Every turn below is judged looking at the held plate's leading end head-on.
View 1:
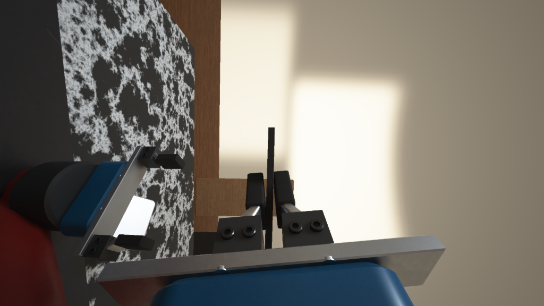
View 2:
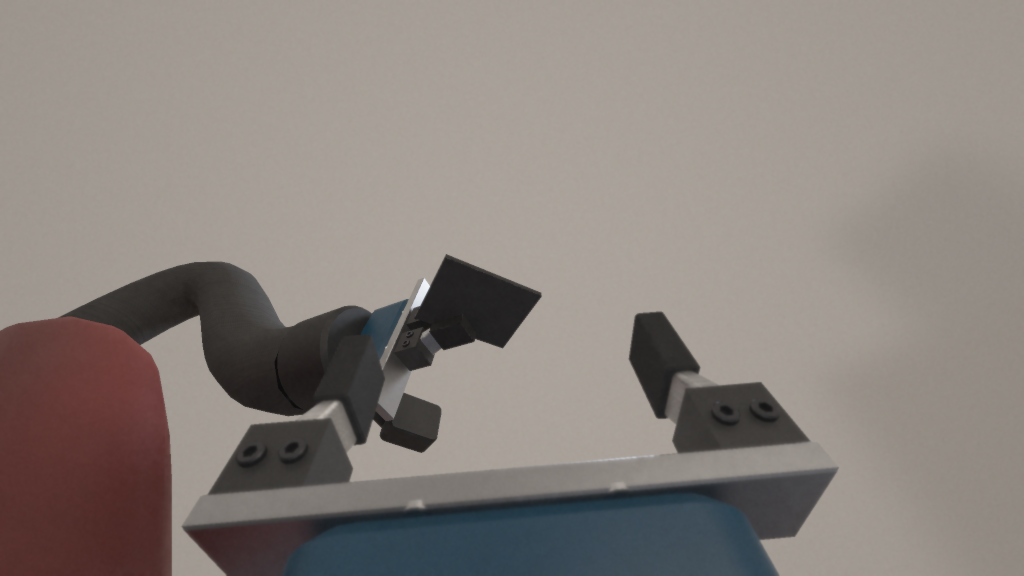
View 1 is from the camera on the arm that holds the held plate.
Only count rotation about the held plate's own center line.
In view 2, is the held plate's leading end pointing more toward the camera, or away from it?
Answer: Toward

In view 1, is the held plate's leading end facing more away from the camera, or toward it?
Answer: Away

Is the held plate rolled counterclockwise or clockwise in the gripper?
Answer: Counterclockwise
